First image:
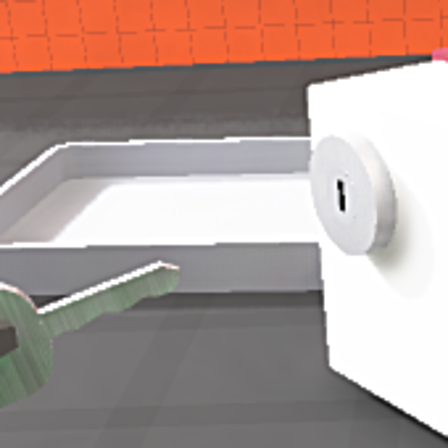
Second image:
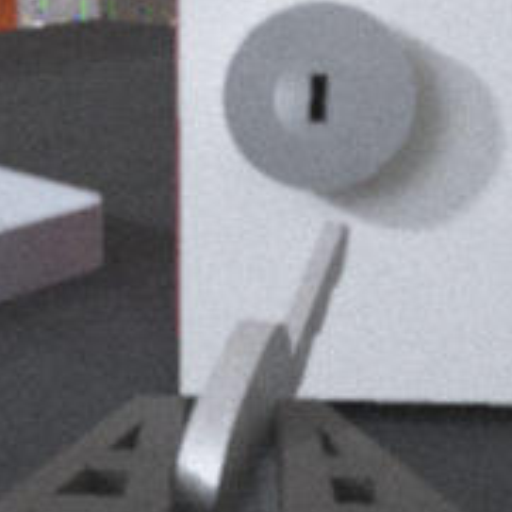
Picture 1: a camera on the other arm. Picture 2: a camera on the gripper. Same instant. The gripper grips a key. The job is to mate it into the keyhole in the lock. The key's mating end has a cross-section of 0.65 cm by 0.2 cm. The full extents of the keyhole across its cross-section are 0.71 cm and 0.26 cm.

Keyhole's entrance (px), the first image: [341, 196]
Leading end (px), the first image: [179, 272]
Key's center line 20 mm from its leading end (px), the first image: [85, 309]
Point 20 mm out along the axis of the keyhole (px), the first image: [260, 216]
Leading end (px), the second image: [340, 233]
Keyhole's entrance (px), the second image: [318, 98]
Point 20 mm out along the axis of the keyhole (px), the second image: [330, 128]
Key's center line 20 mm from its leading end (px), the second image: [298, 339]
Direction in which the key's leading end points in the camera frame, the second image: [0.35, -0.45, 0.82]
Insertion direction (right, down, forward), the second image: [0.08, -0.25, 0.97]
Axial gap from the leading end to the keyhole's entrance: 39.3 mm
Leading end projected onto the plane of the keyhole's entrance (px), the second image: [314, 150]
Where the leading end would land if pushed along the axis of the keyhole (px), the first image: [343, 228]
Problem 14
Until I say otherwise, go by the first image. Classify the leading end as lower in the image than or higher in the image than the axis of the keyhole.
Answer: Lower
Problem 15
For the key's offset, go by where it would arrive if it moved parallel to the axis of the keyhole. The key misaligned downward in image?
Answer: Yes
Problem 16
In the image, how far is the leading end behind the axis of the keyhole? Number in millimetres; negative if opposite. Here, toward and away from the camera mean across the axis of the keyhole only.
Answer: 3.0
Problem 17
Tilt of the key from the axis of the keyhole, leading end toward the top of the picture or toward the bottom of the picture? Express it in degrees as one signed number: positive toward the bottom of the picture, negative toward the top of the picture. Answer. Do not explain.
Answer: -7.1
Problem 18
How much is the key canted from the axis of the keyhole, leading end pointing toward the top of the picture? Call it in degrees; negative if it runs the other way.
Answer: 7.1
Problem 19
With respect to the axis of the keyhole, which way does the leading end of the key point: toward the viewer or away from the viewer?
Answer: Toward
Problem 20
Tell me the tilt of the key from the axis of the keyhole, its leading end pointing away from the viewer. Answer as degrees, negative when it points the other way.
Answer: -19.9
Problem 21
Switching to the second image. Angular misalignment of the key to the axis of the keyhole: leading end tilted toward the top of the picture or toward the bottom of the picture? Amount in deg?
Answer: 13.7° up
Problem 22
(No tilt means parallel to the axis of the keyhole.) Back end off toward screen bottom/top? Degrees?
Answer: Toward screen bottom, 13.7°
